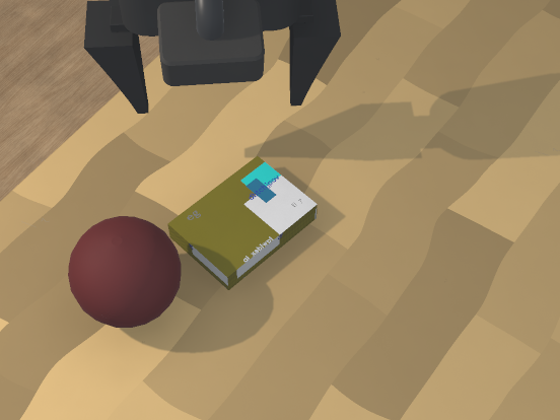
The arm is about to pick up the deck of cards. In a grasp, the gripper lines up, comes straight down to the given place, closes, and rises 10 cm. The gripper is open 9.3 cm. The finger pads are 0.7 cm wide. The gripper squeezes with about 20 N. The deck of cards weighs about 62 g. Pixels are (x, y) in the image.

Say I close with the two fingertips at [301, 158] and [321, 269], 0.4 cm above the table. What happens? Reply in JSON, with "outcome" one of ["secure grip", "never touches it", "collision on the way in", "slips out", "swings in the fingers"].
{"outcome": "slips out"}
